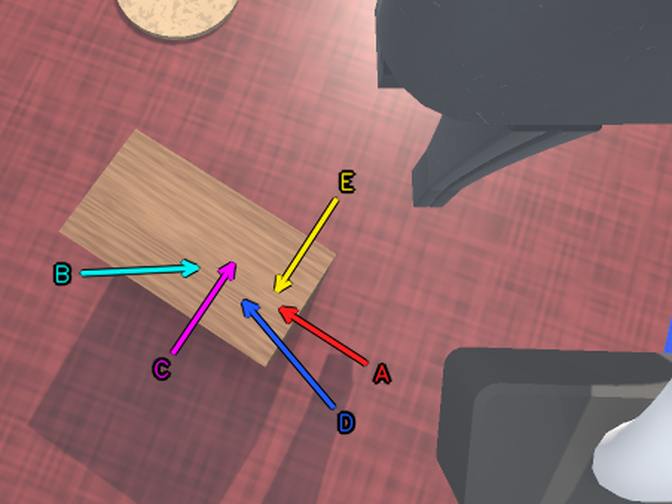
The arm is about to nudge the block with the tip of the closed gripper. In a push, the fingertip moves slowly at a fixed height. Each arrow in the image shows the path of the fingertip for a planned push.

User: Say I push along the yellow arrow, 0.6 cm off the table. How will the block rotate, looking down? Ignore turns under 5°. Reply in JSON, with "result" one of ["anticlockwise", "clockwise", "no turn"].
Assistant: {"result": "clockwise"}
